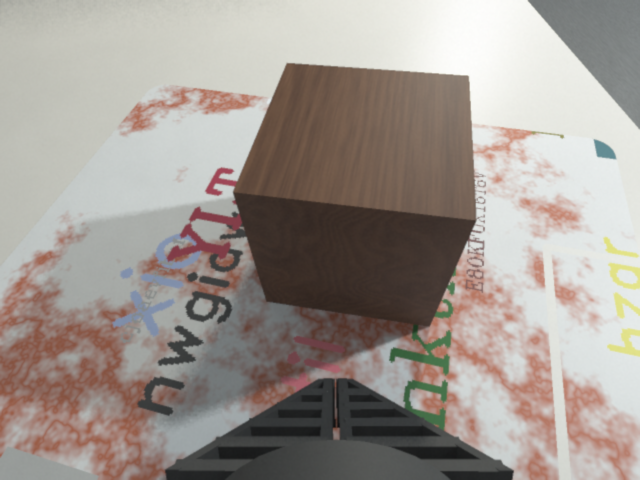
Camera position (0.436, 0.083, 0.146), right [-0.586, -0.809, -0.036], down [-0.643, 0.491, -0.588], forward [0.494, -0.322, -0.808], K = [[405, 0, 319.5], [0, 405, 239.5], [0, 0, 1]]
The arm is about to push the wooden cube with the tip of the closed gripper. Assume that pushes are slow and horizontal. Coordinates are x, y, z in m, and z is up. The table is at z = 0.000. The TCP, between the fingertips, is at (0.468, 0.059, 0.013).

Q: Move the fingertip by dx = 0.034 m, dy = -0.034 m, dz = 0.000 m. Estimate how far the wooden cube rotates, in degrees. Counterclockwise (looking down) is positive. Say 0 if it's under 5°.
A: 0
